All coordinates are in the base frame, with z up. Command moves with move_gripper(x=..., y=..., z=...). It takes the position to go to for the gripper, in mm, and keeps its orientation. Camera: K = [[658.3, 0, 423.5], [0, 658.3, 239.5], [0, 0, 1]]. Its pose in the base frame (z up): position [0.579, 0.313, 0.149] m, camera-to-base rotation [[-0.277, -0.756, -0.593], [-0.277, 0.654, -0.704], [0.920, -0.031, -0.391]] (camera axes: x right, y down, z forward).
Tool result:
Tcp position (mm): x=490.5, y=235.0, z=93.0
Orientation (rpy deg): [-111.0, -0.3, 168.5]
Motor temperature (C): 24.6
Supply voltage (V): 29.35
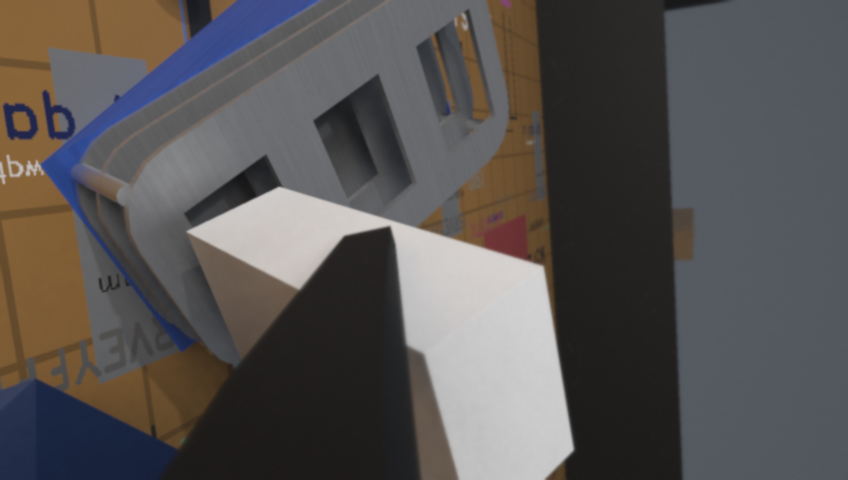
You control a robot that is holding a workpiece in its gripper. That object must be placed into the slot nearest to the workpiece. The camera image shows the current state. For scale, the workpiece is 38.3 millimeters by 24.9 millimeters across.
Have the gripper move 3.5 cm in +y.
move_gripper(x=490.5, y=270.0, z=93.0)
